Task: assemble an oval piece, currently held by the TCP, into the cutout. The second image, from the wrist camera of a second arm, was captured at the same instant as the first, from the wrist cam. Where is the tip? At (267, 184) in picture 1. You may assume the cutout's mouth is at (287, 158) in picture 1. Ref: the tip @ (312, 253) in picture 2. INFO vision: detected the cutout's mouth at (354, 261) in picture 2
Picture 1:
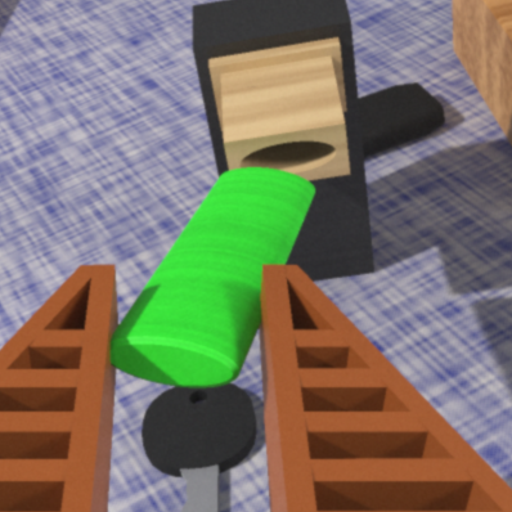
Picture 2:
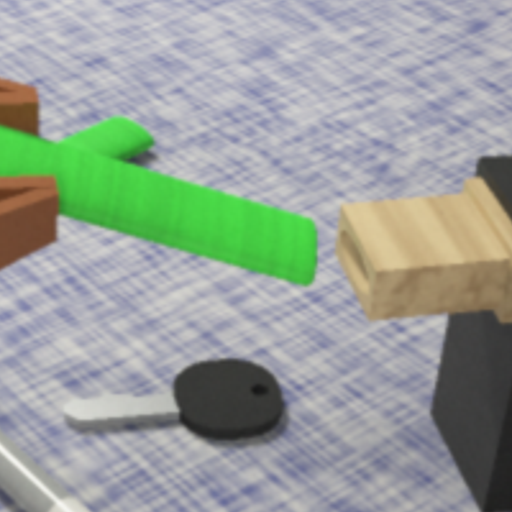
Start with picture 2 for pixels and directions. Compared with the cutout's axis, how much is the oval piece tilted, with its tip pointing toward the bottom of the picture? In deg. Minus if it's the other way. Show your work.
Tip at (312, 253)
50 mm back along its center line: (60, 178)
If it were straight, that would be at (51, 277)
The difference has a component of 96.9 px toward the top of the picture
At about 5.44 px/mm, that's 96.9 / 5.44 = 17.8 mm
Its tail end leans asin(17.8 / 50) = 21° that way, so its tip points toward the bottom of the picture
Answer: +21
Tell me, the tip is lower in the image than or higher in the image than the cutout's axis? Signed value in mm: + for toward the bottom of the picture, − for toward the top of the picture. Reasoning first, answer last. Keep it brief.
Tip at (312, 253), cutout at (354, 261)
Gap along the axis ≈ 7.0 mm
Pushed straight in, it lands at (347, 249)
Its miss has a component of 12.4 px toward the top of the picture
Scale that way ≈ 5.29 px/mm
Offset = 12.4 / 5.29 = 2.3 mm
Answer: -2.3
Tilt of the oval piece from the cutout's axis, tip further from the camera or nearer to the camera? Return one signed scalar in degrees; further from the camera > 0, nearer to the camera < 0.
+2
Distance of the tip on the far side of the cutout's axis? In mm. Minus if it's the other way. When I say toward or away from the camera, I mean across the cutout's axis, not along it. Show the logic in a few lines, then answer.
Picture 2: tip at (312, 253), cutout at (354, 261)
Picture 1: tip at (267, 184), cutout at (287, 158)
Let g be the gap along the axis, d the offset away from picture 2's camera, and s the offset downward in picture 2
s ≈ -2.3 mm
In picture 2 it looks 7.8 mm out along the axis: 0.95 g + 0.3 d = 7.8
In picture 1 it looks -4.3 mm across the axis (right is positive): -0.8 d + 0.6 s = -4.3
Solving: g = 7.1 mm, d = 3.6 mm
Answer: +3.6
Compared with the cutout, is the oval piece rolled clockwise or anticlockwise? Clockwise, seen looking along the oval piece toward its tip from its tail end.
Clockwise
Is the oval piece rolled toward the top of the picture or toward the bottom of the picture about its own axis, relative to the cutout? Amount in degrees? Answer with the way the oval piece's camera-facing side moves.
Down, 11°
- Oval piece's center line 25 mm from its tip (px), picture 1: (240, 234)
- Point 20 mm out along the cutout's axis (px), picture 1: (295, 222)
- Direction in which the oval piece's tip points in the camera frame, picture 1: [0.24, -0.42, 0.88]
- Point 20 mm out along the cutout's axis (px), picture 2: (251, 271)
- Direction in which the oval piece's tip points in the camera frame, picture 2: [0.95, 0.26, 0.18]
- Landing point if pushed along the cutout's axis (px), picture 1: (265, 163)
